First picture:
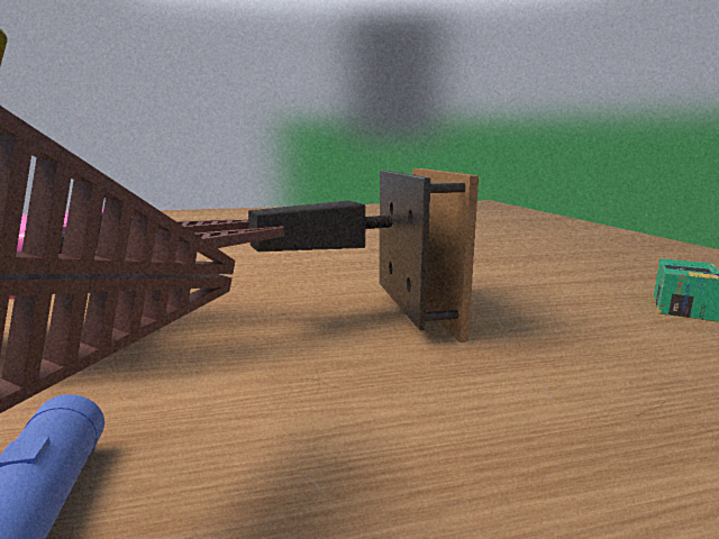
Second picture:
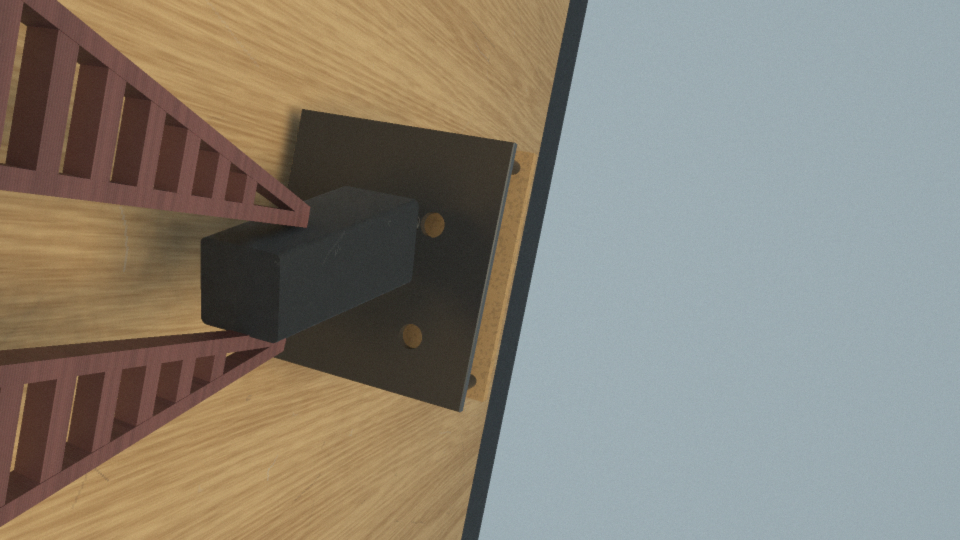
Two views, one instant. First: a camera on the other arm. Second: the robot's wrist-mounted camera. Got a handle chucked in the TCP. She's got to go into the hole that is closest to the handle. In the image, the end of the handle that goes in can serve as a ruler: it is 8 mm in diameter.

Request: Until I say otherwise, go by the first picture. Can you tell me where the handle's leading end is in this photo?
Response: (389, 221)

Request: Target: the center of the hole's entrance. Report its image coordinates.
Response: (391, 208)

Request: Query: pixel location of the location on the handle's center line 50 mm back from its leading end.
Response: (314, 226)

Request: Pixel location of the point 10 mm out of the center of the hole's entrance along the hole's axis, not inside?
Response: (375, 209)

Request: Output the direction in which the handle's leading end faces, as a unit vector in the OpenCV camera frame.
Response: [0.90, -0.11, 0.43]

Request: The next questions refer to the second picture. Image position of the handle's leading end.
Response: (409, 220)

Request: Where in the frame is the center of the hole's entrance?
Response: (432, 224)

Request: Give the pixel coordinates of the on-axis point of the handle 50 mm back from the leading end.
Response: (328, 254)

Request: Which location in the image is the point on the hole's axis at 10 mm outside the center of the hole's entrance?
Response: (420, 222)

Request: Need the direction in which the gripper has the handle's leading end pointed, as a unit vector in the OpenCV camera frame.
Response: [0.33, -0.24, 0.91]

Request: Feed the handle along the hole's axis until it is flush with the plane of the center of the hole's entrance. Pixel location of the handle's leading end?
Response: (411, 221)

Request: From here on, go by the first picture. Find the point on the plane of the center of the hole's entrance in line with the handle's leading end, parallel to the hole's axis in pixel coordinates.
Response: (391, 221)

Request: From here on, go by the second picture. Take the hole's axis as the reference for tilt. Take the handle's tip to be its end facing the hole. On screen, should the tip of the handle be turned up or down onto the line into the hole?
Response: down

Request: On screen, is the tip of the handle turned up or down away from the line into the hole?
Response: up

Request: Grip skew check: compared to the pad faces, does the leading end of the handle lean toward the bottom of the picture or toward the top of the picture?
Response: up

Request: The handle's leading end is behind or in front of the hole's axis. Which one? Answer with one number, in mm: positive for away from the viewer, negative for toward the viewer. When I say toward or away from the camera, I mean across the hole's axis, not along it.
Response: 7.8

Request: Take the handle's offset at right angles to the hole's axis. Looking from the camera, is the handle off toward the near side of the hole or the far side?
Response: Far side
